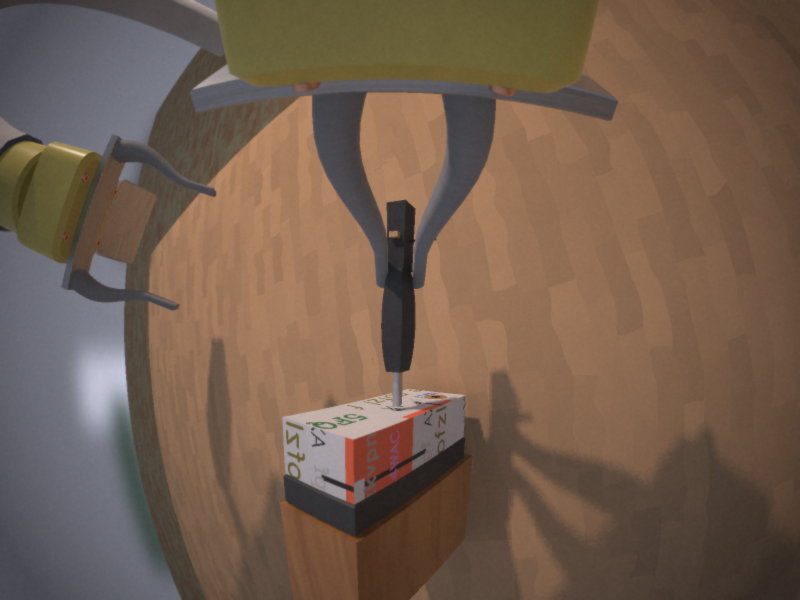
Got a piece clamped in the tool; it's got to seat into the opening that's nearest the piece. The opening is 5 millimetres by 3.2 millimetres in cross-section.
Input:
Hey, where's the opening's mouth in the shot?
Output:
x=400, y=409
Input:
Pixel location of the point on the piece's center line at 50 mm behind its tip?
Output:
x=400, y=263
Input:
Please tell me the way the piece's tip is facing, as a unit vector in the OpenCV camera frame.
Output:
[-0.02, 1.00, -0.09]
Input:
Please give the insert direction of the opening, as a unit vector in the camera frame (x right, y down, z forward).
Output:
[-0.02, 1.00, -0.09]
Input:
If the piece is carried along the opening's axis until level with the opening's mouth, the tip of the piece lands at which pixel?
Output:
x=397, y=409
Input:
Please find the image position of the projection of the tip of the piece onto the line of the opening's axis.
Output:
x=400, y=404
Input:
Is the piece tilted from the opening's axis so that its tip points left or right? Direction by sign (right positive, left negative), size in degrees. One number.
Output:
0
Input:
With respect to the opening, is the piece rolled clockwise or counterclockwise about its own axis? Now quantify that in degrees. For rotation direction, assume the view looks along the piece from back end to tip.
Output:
Can't tell exactly from this view: somewhere between 13° clockwise and 24° counterclockwise. A closer look or another angle would help.
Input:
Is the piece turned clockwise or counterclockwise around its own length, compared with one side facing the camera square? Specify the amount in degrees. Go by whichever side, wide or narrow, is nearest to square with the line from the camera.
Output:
Unclear from this view: probably between 31° clockwise and 7° counterclockwise. A closer look or another angle would help.
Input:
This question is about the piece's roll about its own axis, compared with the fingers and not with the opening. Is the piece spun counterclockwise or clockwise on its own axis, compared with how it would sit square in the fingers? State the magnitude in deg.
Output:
Unclear from this view: probably between 42° clockwise and 4° clockwise. I'd look again from closer, or from another side.
